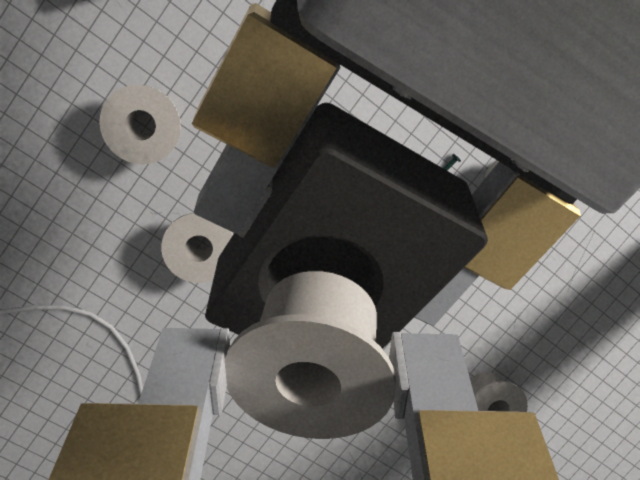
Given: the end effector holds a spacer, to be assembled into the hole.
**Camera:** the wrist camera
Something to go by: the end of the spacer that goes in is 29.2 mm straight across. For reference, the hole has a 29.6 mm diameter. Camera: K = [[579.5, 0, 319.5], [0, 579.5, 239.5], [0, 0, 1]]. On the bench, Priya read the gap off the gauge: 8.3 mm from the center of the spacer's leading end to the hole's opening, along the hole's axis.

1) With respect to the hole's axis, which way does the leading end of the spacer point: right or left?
Right
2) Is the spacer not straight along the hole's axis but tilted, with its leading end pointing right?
Yes
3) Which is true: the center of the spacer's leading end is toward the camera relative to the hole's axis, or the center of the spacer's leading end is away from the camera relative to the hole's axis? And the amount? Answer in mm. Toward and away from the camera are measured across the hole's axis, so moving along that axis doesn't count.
3.0 mm away
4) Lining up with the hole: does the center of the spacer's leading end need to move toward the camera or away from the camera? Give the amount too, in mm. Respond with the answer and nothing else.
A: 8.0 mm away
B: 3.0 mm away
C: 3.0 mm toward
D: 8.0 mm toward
C
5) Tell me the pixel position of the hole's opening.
(321, 285)
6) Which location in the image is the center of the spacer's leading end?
(320, 315)
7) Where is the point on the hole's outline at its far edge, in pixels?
(320, 324)
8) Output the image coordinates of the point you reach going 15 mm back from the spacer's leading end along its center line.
(312, 358)
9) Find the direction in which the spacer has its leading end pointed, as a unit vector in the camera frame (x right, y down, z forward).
[0.12, -0.57, 0.81]
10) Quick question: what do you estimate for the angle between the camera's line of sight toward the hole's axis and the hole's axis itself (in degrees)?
42
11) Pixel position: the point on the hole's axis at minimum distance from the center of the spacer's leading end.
(320, 307)
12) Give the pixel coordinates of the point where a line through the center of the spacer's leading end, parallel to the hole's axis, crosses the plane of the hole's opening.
(320, 293)
